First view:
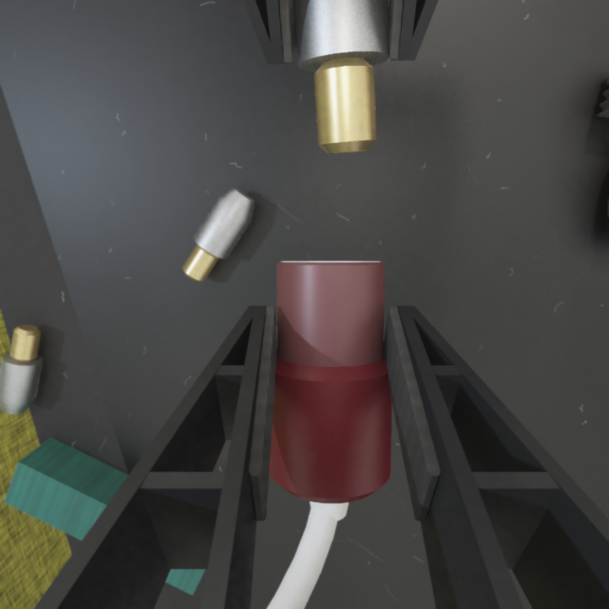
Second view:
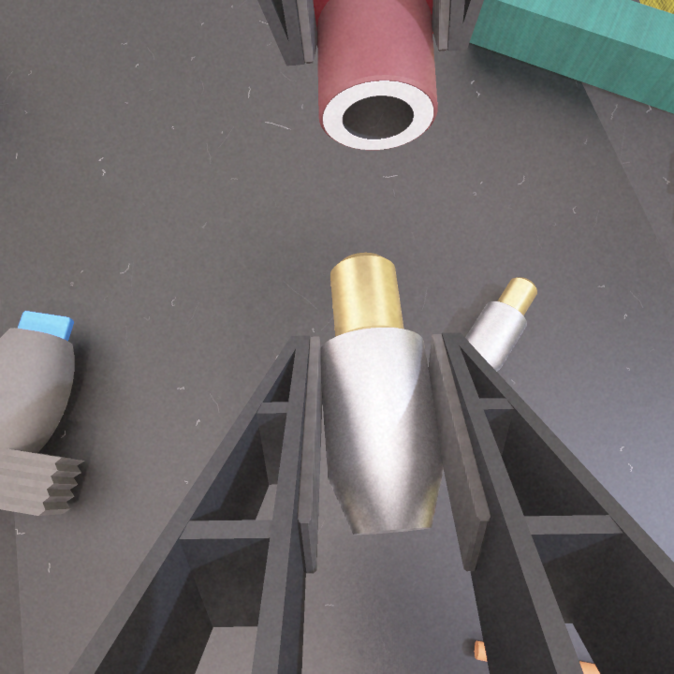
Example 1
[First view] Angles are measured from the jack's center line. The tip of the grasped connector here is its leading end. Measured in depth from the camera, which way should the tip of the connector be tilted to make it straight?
Toward the camera
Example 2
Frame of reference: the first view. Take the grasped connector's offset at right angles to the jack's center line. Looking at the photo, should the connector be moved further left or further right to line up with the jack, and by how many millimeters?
Further left, 3 mm
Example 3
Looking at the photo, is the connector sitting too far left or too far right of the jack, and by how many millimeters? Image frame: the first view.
Too far right, 3 mm
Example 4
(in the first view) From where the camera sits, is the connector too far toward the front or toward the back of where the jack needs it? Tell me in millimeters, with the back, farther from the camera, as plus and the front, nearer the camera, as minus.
+9 mm
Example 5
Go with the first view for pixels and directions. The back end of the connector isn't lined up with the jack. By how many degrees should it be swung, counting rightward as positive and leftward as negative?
+3.6°
